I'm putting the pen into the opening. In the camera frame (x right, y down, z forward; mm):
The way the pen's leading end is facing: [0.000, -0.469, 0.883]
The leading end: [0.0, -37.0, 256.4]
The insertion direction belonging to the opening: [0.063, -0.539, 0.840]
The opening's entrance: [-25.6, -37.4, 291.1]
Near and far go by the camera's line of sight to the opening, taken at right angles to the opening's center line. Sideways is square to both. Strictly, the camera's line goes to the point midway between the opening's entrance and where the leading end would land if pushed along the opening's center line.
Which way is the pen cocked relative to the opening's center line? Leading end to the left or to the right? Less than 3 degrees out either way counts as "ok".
ok
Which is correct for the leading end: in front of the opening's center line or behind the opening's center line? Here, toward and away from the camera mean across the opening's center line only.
In front
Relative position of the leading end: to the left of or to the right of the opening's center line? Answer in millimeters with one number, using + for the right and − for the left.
22.2
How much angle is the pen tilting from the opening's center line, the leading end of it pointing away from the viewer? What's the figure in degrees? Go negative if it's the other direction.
5
